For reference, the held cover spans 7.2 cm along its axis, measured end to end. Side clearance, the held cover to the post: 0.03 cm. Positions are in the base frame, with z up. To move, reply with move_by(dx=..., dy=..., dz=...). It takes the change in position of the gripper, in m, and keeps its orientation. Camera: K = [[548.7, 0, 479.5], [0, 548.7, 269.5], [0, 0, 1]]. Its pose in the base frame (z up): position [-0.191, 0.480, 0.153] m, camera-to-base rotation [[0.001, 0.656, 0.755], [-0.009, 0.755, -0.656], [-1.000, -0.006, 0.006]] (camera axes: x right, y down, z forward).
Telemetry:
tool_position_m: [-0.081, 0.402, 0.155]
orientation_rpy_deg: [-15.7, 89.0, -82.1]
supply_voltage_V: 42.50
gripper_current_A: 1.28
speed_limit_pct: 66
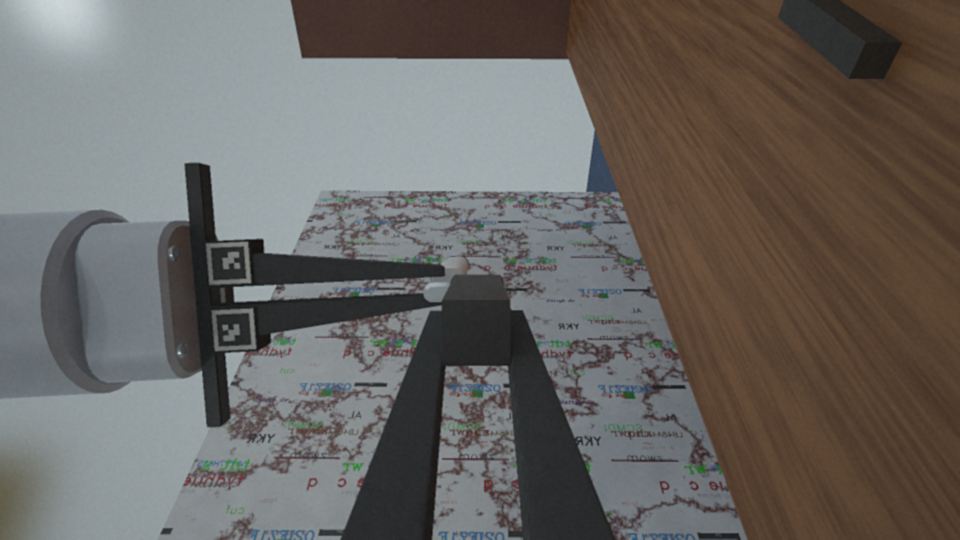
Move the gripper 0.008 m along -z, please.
move_by(dx=0.000, dy=0.000, dz=-0.008)
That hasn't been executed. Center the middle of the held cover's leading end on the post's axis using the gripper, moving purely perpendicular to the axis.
move_by(dx=0.000, dy=0.000, dz=0.013)
